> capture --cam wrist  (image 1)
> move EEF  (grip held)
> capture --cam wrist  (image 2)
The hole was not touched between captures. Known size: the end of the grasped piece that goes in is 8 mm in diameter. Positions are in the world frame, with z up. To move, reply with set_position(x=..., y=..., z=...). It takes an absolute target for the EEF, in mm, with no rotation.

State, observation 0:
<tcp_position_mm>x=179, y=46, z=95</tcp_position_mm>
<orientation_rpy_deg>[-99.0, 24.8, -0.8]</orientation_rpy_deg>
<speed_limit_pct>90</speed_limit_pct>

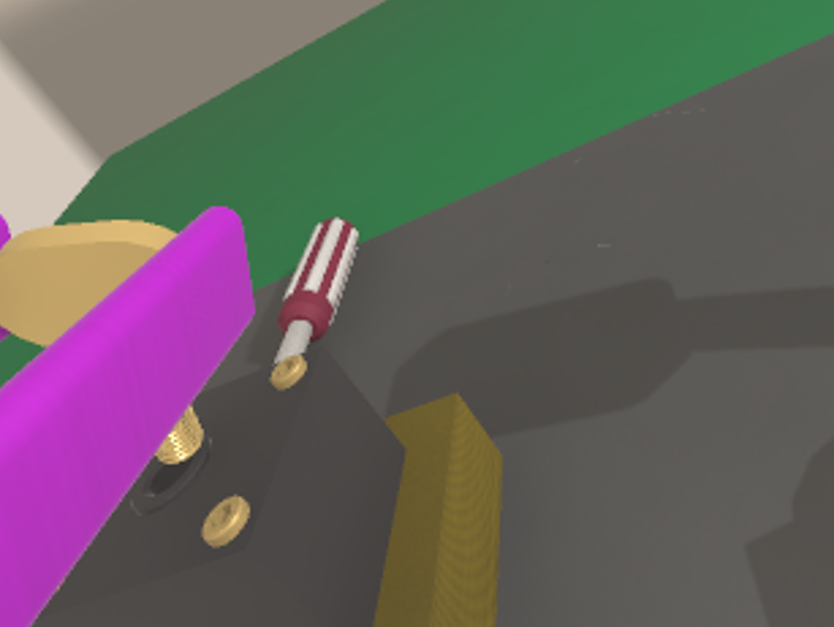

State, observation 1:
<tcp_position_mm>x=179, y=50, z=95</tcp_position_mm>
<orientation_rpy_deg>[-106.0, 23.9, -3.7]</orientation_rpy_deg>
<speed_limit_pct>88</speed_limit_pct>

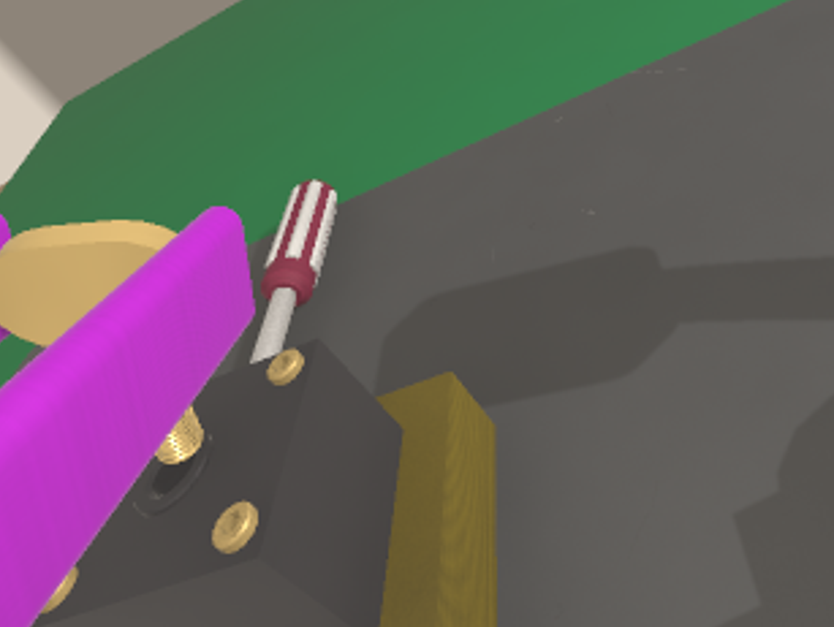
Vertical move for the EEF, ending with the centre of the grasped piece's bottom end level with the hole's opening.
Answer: set_position(x=179, y=50, z=93)
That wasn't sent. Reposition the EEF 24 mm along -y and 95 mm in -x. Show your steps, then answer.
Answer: Now at x=179, y=50, z=95
Move by x=-95, y=-24, z=0
x: 179 - 95 = 84
y: 50 - 24 = 26
z: 95 + 0 = 95
Final answer: set_position(x=84, y=26, z=95)
